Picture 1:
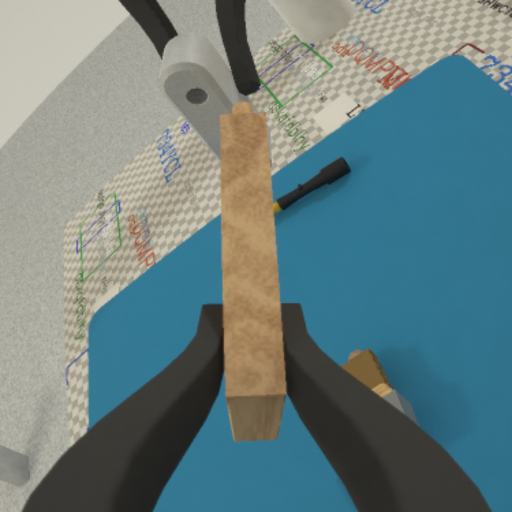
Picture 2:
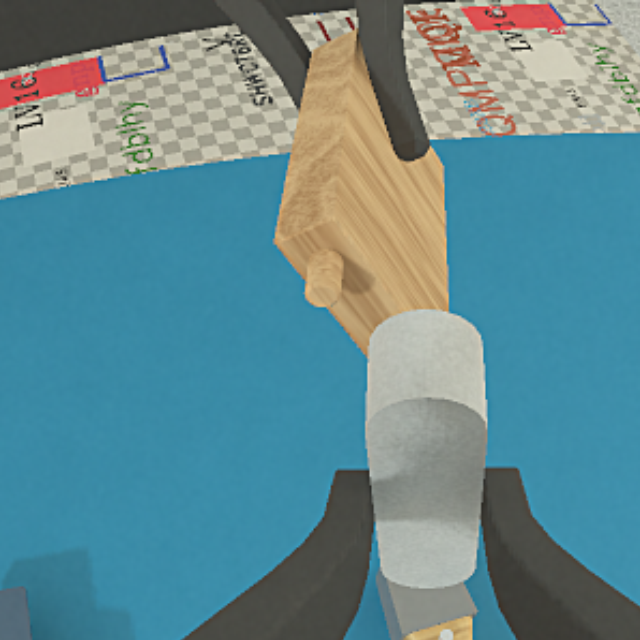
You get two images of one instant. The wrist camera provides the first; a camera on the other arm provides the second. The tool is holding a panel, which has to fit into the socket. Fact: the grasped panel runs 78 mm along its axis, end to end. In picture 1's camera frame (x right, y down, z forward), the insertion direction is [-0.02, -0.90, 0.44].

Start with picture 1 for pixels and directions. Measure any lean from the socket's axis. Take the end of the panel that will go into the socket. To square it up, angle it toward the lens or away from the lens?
Away from the lens
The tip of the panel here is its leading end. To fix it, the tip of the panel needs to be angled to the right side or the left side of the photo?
It needs to be angled to the right side.
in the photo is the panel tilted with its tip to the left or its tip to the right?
left
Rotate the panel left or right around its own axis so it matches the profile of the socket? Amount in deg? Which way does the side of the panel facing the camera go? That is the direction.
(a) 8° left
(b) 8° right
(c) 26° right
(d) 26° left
d
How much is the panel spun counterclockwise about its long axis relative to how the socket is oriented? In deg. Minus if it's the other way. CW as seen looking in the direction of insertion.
-26
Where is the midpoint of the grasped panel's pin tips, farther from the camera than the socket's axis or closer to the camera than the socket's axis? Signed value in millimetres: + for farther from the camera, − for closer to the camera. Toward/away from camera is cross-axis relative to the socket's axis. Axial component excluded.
-5.6
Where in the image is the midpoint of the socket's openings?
x=220, y=127
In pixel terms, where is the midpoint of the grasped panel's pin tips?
x=243, y=141
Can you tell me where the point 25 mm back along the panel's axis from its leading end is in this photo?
x=246, y=215
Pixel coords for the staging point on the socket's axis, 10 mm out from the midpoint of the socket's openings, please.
x=219, y=150
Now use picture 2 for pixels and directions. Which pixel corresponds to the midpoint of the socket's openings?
x=420, y=417
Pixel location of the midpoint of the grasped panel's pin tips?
x=366, y=352
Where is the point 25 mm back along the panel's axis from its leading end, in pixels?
x=372, y=253
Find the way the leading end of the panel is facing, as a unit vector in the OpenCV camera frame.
[0.02, 0.83, -0.55]
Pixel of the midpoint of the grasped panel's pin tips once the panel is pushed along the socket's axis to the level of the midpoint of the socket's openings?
x=364, y=411
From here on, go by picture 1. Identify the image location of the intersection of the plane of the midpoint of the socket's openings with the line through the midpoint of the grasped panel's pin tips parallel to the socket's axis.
x=243, y=113
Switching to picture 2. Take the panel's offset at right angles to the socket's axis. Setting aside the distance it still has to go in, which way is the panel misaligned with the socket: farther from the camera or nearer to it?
Nearer
